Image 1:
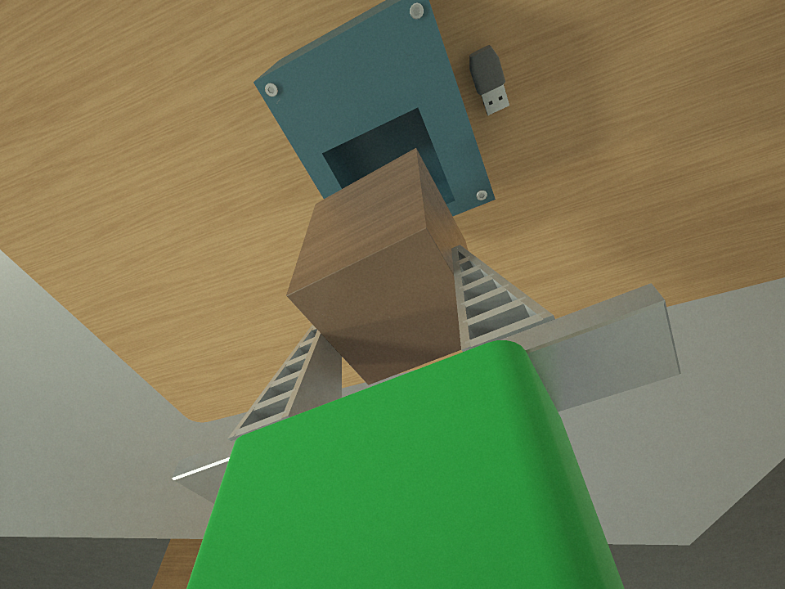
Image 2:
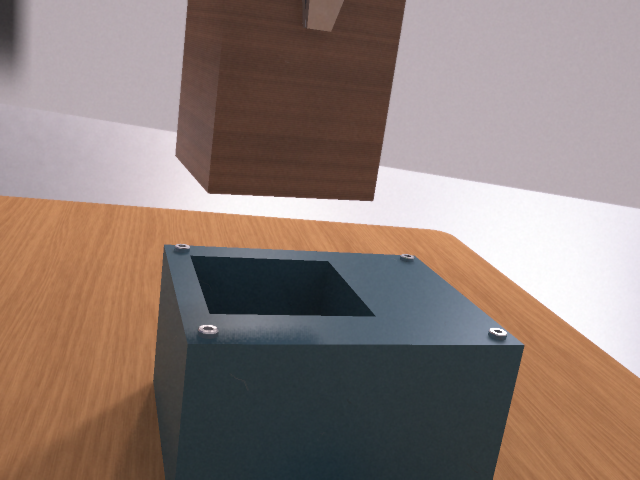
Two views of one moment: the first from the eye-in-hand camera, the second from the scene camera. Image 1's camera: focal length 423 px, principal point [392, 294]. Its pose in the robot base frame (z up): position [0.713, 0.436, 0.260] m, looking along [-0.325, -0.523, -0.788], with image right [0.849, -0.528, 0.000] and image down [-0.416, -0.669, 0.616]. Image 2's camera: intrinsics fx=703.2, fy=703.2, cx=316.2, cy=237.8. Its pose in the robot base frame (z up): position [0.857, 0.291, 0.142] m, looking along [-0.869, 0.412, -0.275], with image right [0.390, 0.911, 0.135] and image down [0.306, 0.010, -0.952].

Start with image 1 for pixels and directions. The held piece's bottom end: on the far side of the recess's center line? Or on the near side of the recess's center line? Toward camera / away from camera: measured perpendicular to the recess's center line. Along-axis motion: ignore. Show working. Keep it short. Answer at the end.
Image 1: leading end at [392, 222], recess at [390, 177]
Image 2: leading end at [268, 177], recess at [276, 284]
Let g be the gap along the axis, d the offset away from image 1's camera, and s the offset to the right in image 1
s ≈ 0.9 mm
In image 1 it looks 18.2 mm out along the axis: 0.38 g + 0.92 d - 0.01 s = 18.2
In image 2 it looks 30.4 mm out along the axis: 0.94 g + 0.06 d - 0.34 s = 30.4
Solving: g = 32.3 mm, d = 6.5 mm
Answer: Far side
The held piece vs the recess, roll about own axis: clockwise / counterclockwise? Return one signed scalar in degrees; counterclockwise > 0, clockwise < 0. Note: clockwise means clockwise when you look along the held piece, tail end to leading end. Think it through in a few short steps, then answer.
Across its leading end, its midline runs from [346, 246] to [442, 197]
Matched to the recess, that would run from [344, 242] to [444, 201]
So it's rolled about 5° counterclockwise
Answer: 5
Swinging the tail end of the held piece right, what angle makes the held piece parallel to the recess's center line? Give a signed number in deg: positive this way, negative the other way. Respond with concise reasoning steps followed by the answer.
Leading end at [392, 222]
50 mm back along its center line: [392, 296]
If it were straight, that would be at [392, 296]
The difference has a component of 0.0 px left
At about 3.05 px/mm, that's 0.0 / 3.05 = 0.0 mm
Its tail end leans asin(0.0 / 50) = 0° that way
Answer: 0
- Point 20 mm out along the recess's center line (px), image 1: [390, 196]
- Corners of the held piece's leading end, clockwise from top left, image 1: [315, 203], [416, 147], [465, 240], [374, 283]
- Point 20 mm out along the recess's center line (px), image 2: [284, 221]
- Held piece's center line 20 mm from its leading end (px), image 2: [276, 108]
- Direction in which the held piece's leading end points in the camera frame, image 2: [-0.13, 0.95, 0.27]
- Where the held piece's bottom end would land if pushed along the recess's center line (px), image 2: [256, 281]
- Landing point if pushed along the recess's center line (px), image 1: [392, 190]
